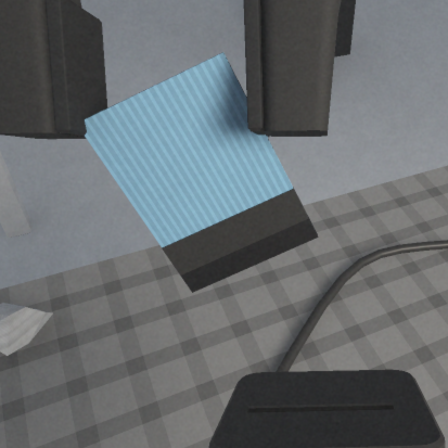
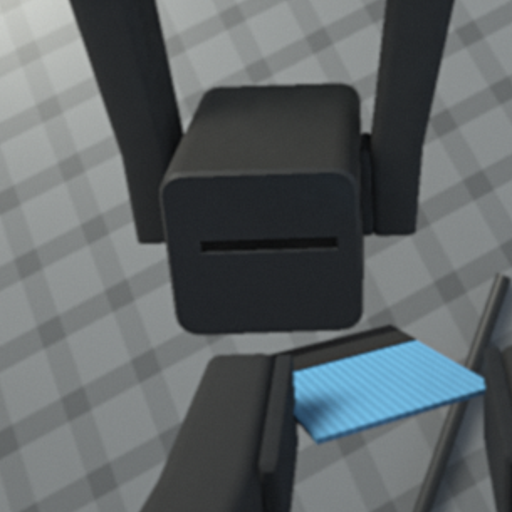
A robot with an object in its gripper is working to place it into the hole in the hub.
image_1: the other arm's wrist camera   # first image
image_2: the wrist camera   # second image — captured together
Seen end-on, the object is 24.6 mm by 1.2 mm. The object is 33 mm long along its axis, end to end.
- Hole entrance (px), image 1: (321, 407)
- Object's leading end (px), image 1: (254, 263)
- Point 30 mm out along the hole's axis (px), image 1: (318, 239)
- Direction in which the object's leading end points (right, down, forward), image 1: [0.39, 0.79, 0.46]
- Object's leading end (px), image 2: (321, 345)
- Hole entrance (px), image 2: (268, 245)
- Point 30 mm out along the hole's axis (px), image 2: (246, 356)
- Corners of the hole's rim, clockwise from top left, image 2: (199, 242), (336, 237), (337, 248), (200, 253)
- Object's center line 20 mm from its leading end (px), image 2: (369, 381)
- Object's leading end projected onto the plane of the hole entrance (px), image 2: (329, 251)
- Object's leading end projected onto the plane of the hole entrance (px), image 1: (258, 405)
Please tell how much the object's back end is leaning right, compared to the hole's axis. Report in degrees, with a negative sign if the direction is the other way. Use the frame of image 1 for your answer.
-25
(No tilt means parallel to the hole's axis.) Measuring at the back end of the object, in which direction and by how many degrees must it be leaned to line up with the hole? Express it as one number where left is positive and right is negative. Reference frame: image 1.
-25°
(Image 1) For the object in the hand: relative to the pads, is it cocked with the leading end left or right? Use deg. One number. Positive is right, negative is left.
23
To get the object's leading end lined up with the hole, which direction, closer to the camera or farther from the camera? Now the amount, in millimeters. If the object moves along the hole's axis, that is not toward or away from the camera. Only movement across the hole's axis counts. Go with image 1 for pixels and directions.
2.7 mm closer
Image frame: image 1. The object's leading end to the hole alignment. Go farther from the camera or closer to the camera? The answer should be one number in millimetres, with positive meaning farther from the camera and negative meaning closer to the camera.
-2.7
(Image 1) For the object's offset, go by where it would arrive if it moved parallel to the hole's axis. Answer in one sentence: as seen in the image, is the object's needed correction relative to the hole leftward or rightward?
Its needed correction is rightward.
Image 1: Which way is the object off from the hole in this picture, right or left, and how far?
Left, 11.2 mm
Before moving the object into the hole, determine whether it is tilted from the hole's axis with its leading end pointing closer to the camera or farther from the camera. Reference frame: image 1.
Farther
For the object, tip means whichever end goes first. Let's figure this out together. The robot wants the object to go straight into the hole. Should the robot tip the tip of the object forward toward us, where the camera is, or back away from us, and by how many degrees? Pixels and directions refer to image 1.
Forward toward us, 23 degrees.
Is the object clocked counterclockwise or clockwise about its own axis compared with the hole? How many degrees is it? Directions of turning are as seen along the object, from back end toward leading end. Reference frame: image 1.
0°
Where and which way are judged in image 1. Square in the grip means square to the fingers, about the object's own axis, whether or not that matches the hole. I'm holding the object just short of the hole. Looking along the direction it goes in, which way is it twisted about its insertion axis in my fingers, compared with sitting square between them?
Counterclockwise
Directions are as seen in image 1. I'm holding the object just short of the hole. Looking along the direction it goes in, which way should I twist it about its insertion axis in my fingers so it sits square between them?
Clockwise
